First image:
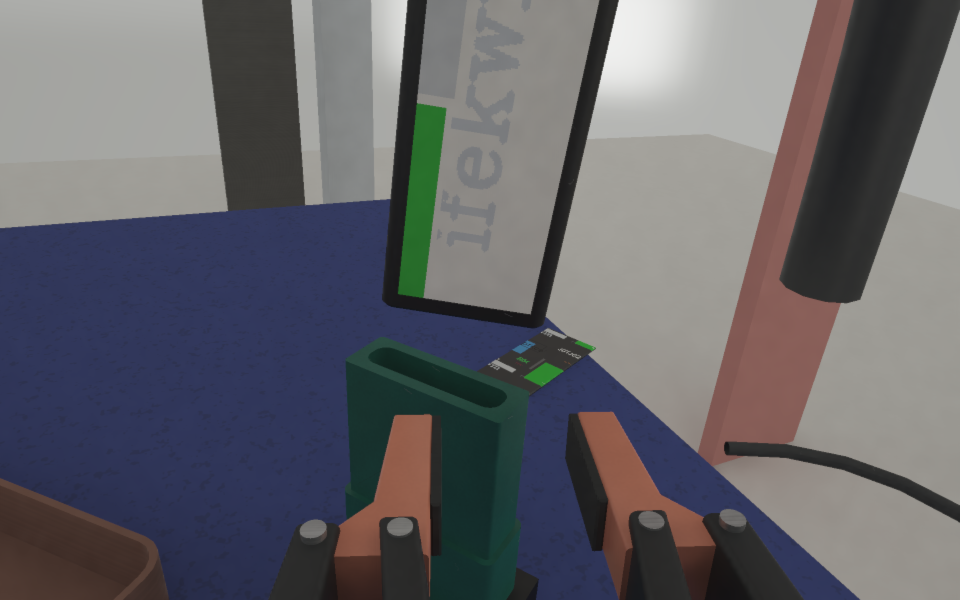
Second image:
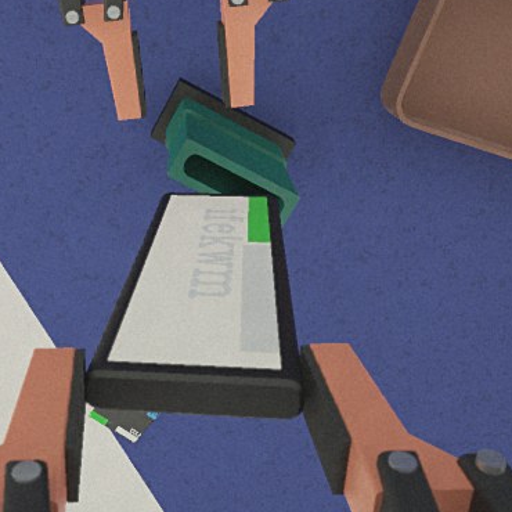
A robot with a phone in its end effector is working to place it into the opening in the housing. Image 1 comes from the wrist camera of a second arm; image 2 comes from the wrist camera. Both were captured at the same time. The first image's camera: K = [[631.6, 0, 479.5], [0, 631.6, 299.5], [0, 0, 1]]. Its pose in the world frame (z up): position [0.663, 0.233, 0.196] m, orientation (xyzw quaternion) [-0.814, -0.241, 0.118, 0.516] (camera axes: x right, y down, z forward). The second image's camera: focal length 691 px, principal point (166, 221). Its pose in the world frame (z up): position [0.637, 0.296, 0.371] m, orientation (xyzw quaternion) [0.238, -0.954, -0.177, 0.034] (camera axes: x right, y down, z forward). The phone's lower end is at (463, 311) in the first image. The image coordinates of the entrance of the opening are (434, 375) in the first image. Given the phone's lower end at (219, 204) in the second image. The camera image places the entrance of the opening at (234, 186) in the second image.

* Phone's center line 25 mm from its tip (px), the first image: (476, 229)
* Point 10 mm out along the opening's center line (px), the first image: (435, 346)
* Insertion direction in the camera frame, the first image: [-0.06, 0.90, 0.44]
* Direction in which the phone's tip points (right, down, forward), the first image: [-0.15, 0.86, 0.48]
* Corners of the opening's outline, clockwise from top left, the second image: (191, 150), (288, 200), (275, 221), (179, 171)
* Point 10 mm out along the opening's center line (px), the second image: (235, 194)
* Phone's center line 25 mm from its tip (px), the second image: (216, 224)
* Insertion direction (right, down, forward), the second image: [0.02, -0.35, 0.93]
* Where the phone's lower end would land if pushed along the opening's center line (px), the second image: (216, 187)
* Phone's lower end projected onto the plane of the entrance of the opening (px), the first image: (459, 376)
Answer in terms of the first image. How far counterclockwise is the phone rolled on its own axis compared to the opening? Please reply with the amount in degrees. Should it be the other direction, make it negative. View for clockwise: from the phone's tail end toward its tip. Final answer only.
29
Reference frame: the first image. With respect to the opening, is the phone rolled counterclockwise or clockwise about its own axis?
Counterclockwise
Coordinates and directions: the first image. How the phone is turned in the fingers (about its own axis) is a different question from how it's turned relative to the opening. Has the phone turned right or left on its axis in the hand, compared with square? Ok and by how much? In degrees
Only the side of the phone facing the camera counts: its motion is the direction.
1° right
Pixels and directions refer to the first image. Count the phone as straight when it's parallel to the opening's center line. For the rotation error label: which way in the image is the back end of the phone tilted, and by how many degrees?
Right, 5°
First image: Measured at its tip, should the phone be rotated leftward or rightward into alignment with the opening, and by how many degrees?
Rightward, 5°
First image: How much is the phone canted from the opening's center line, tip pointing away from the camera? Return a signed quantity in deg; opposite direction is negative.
3
